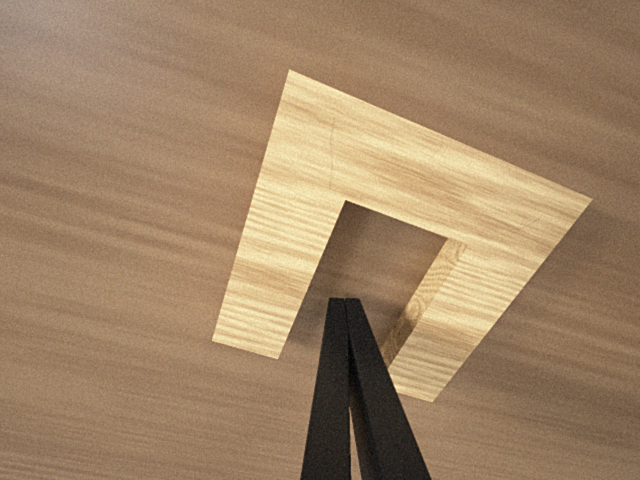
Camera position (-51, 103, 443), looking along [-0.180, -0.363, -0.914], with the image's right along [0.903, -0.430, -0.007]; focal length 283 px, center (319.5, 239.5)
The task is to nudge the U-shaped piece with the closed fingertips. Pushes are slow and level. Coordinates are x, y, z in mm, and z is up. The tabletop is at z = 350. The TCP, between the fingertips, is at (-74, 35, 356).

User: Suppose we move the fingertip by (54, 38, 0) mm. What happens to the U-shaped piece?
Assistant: It slides along with almost no turn.

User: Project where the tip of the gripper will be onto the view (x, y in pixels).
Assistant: (457, 167)

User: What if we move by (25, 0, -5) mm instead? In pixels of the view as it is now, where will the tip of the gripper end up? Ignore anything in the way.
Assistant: (402, 289)
